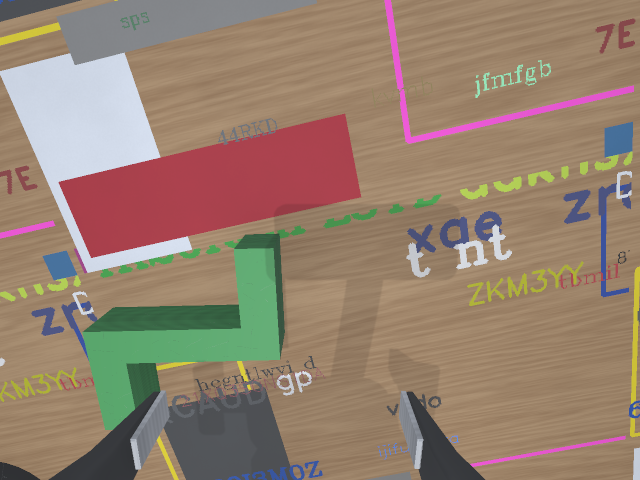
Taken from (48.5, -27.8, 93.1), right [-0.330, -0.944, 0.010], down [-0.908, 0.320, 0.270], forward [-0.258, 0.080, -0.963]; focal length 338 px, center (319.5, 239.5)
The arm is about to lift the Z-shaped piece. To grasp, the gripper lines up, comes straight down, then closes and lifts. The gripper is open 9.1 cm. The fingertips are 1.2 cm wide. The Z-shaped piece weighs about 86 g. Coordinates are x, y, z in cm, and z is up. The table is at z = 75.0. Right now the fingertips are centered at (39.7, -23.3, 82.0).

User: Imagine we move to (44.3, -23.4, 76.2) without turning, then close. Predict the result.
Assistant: It's held firmly, and lifts cleanly.

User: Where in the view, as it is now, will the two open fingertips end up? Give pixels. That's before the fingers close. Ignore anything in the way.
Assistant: (175, 252) and (350, 253)

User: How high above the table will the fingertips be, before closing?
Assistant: 1.2 cm
